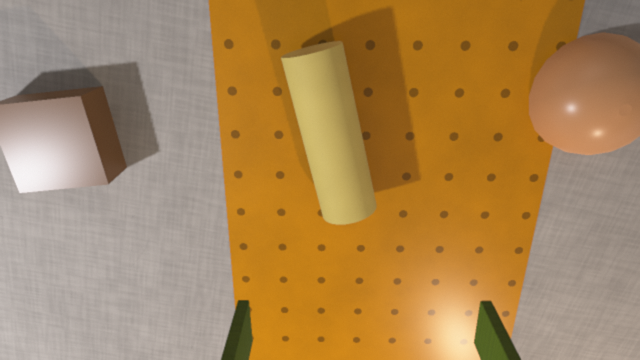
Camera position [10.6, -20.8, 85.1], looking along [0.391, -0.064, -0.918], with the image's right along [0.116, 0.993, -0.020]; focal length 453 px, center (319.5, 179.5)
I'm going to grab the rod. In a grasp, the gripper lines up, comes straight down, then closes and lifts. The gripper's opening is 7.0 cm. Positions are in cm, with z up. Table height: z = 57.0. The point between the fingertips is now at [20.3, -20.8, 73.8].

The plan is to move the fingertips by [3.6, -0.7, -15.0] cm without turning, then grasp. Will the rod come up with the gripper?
Yes
